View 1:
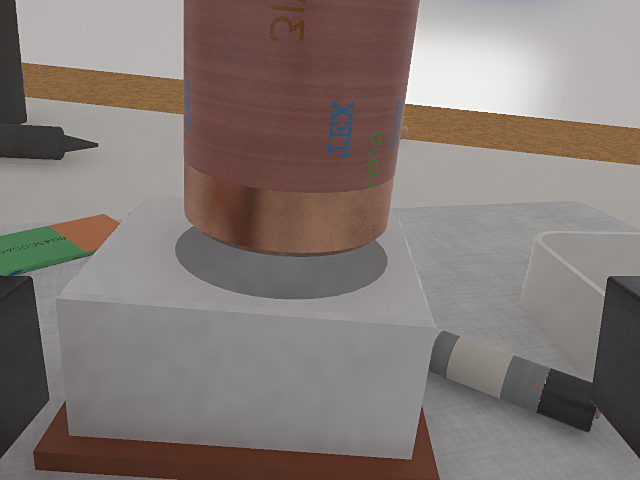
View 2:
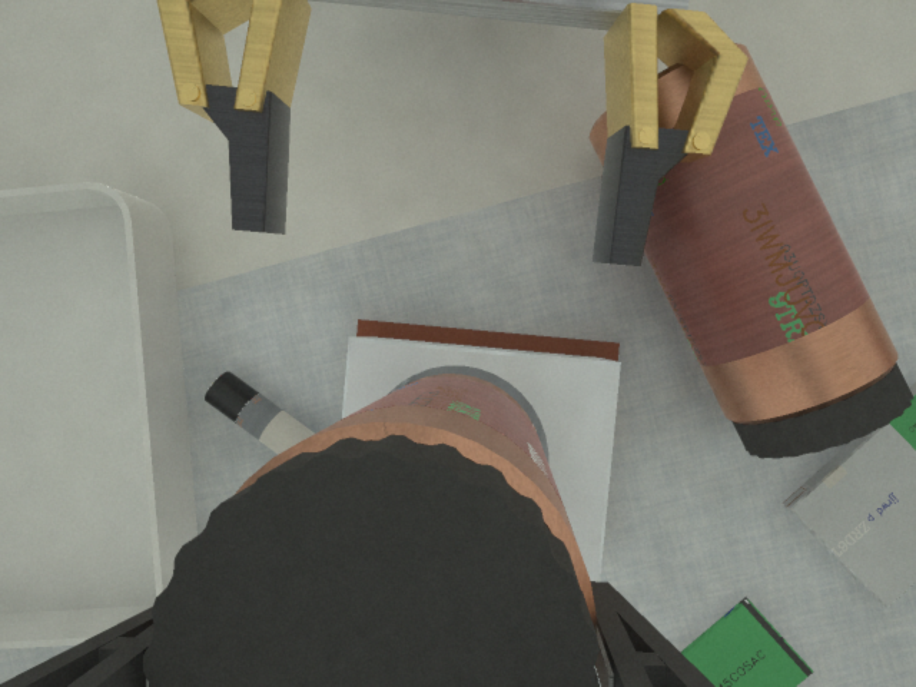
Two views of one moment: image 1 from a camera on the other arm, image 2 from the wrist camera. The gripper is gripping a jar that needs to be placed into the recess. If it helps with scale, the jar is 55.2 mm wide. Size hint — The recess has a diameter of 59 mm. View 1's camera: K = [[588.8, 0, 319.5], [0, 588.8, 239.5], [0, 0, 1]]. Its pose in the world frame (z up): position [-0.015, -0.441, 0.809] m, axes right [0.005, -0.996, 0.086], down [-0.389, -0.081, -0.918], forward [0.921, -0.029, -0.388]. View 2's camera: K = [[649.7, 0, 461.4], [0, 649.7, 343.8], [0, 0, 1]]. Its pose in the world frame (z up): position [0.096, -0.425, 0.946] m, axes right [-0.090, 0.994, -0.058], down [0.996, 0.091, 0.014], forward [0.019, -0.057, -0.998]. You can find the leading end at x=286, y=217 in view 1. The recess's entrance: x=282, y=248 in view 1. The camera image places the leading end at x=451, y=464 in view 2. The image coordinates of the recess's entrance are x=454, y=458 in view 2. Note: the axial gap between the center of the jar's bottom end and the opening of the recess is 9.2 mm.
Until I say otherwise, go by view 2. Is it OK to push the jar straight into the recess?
Yes. It's lined up and straight, so push it straight in.
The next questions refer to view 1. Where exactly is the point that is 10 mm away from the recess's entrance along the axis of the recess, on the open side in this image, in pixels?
x=285, y=215
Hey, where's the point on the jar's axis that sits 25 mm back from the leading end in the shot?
x=293, y=127
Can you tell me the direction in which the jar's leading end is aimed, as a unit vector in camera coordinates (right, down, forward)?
[-0.09, 0.92, 0.39]
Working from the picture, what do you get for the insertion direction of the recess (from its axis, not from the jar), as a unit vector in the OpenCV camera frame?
[-0.09, 0.92, 0.39]
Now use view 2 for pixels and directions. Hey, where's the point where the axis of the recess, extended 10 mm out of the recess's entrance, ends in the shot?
x=452, y=464
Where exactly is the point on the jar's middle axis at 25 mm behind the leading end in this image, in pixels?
x=443, y=483
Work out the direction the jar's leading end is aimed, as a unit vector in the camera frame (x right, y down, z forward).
[0.06, -0.02, 1.00]
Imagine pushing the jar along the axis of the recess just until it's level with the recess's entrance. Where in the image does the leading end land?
x=453, y=458
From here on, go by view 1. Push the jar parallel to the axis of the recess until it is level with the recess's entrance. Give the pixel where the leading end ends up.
x=284, y=248
